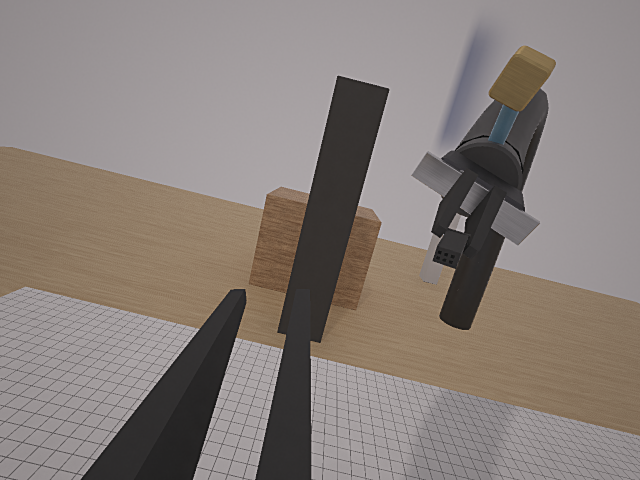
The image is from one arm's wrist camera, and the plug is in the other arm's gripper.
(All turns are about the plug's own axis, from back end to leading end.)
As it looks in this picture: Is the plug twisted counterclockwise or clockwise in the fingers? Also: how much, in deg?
20° counterclockwise

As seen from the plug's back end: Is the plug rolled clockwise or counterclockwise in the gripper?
clockwise
